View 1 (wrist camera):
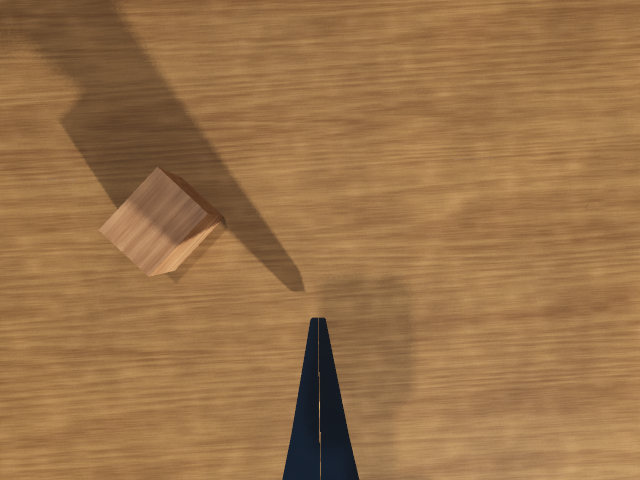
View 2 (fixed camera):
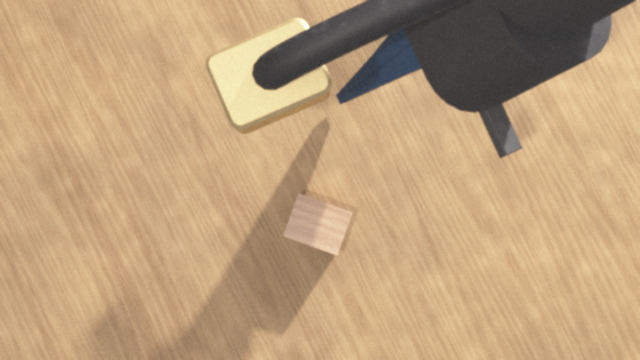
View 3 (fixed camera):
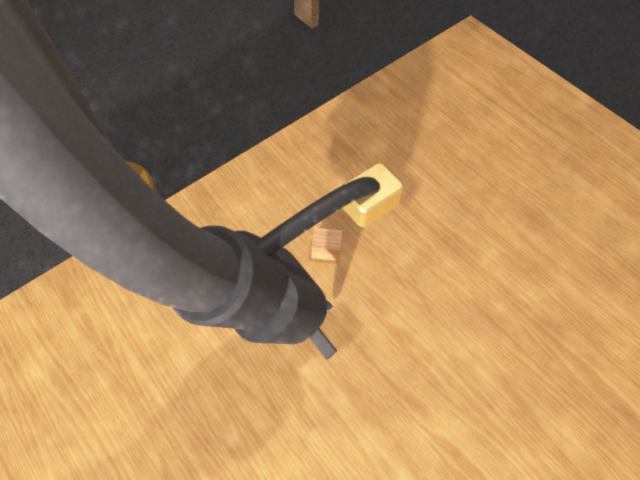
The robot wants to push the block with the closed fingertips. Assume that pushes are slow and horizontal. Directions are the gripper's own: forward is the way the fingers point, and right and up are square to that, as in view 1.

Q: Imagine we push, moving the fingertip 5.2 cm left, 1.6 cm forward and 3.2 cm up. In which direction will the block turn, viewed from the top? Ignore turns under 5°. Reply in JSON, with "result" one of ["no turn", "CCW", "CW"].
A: {"result": "no turn"}

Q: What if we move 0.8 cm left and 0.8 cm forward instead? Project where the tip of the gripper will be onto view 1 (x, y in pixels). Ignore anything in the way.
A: [297, 310]

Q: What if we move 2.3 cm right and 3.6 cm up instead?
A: [382, 238]

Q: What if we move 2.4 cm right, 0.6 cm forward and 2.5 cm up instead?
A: [380, 258]

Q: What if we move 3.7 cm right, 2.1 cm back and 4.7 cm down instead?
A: [412, 447]

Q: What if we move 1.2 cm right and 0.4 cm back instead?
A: [349, 327]

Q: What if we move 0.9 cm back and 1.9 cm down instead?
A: [319, 375]
